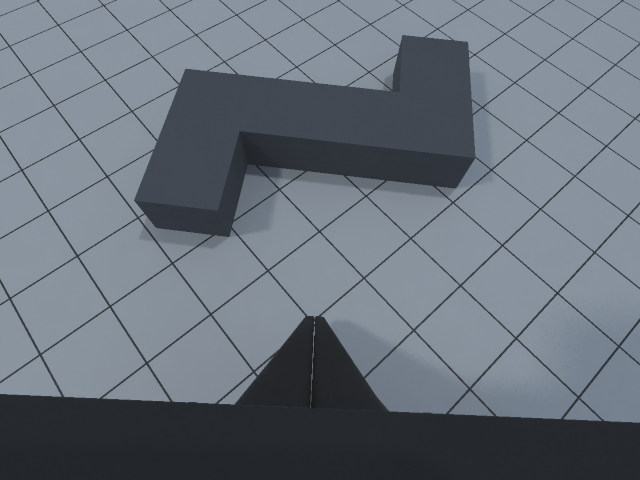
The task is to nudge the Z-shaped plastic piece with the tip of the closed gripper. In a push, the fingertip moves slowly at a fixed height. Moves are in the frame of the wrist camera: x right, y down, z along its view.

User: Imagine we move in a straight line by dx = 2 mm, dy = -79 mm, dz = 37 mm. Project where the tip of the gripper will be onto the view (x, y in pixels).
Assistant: [320, 109]

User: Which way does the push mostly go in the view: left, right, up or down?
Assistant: up

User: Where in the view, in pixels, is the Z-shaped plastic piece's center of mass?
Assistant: [321, 129]

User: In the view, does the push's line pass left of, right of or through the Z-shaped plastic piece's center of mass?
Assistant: Through it

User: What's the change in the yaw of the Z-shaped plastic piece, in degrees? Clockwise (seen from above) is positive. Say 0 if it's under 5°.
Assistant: 0
